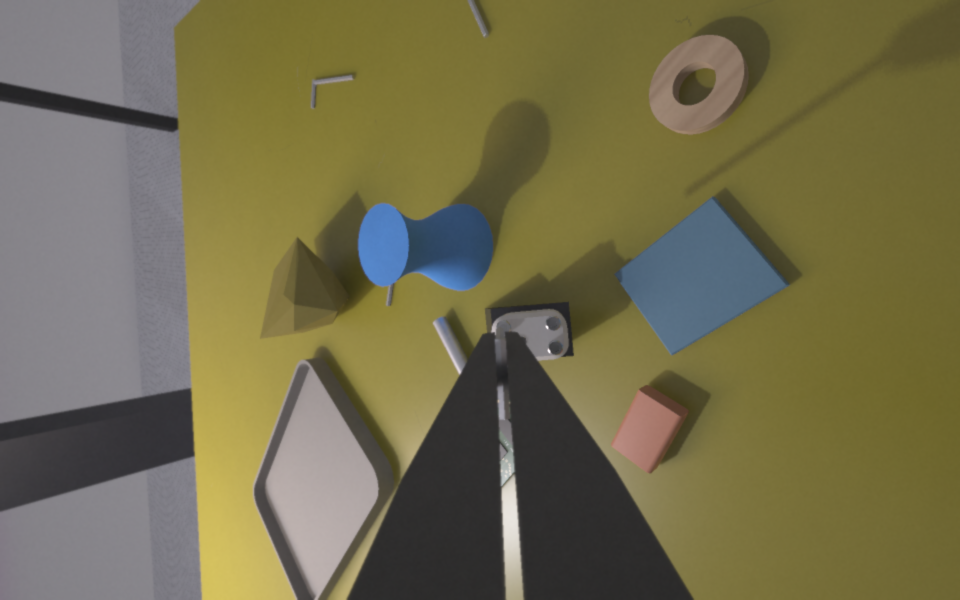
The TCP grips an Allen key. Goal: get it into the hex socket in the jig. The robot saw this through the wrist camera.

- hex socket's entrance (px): (522, 340)
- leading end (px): (499, 330)
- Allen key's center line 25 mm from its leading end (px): (500, 336)
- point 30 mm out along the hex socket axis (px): (517, 350)
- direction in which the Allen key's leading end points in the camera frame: [0.04, 0.00, 1.00]
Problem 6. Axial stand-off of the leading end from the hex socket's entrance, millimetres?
Can't tell exactly from nearly end-on: probably 20 to 39 mm. A look from the side would help.
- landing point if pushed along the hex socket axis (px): (505, 325)
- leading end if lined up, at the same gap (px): (518, 347)
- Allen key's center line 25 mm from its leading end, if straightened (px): (491, 337)
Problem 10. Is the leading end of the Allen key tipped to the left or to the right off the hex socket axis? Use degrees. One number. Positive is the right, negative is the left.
-6
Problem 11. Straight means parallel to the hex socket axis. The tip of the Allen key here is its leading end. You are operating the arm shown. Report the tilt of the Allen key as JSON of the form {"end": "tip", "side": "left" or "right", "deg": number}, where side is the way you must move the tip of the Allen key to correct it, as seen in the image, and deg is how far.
{"end": "tip", "side": "right", "deg": 6}
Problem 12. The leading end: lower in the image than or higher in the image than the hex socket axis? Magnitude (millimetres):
6.1 mm higher
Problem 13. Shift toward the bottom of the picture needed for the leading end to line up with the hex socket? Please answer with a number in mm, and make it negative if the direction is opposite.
6.1
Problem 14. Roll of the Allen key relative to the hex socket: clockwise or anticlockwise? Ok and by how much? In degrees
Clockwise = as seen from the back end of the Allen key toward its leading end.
Can't tell exactly from this view: somewhere between 7° clockwise and 25° anticlockwise. I'd look again from closer, or from another side.
